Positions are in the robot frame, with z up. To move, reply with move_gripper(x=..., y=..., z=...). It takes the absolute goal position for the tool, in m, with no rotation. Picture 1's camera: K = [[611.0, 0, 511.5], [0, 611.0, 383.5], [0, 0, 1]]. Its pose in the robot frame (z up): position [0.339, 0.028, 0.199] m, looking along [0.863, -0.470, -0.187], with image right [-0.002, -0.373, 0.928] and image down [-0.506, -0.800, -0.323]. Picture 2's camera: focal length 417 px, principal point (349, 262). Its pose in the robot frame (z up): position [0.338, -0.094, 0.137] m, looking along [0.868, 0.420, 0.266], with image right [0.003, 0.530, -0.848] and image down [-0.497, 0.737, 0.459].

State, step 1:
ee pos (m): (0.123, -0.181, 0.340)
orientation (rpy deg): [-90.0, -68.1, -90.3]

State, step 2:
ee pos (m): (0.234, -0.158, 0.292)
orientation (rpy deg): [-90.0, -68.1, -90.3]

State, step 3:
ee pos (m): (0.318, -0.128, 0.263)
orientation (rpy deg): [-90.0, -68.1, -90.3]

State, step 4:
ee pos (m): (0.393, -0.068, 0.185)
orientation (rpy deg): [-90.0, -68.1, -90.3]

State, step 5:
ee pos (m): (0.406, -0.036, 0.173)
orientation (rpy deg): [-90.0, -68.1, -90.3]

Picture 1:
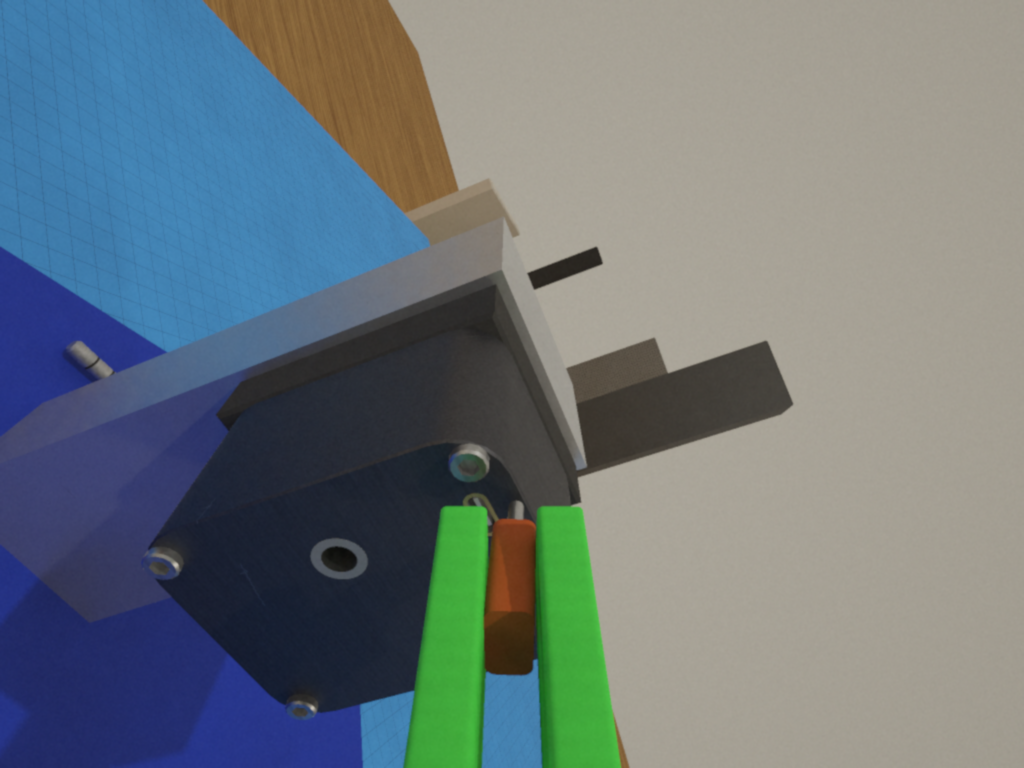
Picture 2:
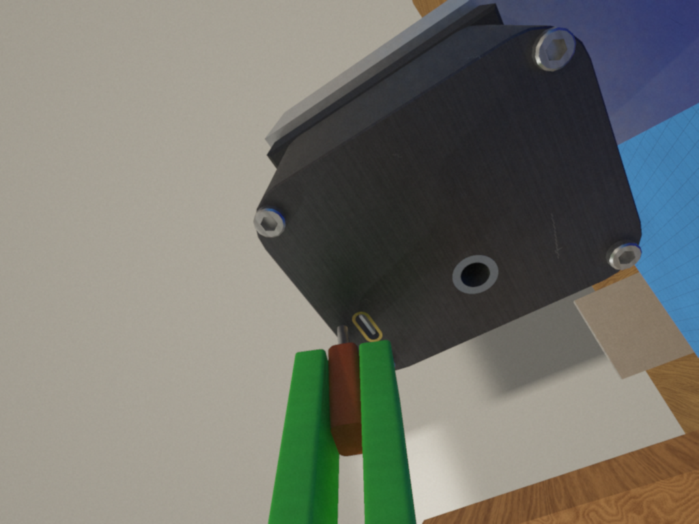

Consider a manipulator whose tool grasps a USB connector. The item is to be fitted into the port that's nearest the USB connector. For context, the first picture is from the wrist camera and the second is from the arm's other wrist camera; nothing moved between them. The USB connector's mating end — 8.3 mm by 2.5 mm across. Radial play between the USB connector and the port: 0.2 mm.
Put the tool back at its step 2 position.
move_gripper(x=0.234, y=-0.158, z=0.292)
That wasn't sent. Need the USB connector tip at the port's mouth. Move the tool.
move_gripper(x=0.408, y=-0.034, z=0.168)
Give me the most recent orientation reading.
[-90.0, -68.1, -90.3]
